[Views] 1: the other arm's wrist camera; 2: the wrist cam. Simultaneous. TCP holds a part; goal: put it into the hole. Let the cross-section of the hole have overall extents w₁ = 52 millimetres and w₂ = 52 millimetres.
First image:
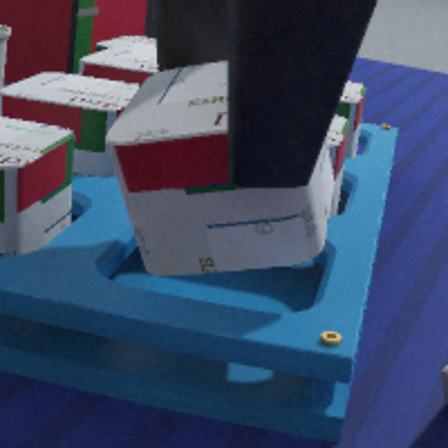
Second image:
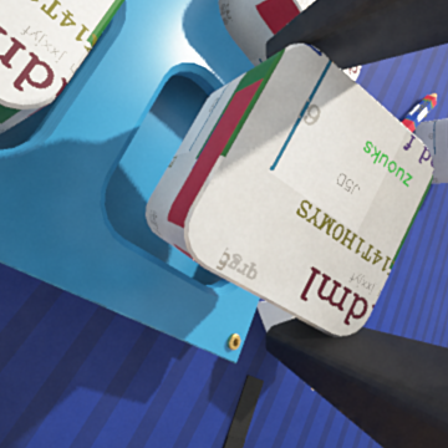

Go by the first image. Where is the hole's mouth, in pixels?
[222, 255]
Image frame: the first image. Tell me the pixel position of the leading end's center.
[243, 223]
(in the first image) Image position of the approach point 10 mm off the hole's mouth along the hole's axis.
[225, 219]
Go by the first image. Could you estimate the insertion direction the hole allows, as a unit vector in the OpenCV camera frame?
[-0.14, 0.96, 0.26]
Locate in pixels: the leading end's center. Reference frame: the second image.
[244, 191]
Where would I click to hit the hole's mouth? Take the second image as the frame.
[210, 182]
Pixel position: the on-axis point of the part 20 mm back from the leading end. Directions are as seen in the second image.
[283, 194]
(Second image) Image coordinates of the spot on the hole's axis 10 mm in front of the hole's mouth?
[234, 181]
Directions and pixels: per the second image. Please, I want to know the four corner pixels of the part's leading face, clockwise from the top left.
[220, 80], [332, 166], [267, 293], [137, 222]
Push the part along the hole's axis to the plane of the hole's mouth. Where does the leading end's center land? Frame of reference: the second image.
[220, 191]
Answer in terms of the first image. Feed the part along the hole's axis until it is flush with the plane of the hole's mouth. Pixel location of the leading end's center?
[239, 259]
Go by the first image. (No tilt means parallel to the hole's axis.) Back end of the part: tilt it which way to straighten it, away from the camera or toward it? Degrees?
Away from the camera, 10°
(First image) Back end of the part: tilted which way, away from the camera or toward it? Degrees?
Toward the camera, 10°
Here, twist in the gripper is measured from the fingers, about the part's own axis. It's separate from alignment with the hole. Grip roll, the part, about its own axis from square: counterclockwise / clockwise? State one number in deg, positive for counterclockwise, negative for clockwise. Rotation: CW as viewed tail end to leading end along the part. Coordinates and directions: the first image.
-30
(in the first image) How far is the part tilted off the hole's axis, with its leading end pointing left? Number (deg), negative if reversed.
-18
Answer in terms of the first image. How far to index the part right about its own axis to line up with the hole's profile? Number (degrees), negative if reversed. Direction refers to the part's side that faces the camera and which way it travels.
-2
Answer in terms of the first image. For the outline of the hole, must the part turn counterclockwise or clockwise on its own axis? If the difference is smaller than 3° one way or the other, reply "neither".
neither
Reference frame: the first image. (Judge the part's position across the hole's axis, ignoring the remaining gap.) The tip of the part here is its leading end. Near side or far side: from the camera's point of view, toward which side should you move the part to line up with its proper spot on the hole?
Far side
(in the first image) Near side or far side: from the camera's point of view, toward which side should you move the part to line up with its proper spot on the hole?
Far side
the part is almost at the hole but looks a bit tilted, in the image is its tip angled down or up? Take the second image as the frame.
its tip is angled up.
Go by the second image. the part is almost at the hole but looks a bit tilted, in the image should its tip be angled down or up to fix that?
its tip should be angled down.
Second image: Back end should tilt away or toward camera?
away
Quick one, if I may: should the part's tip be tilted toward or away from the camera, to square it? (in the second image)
Toward
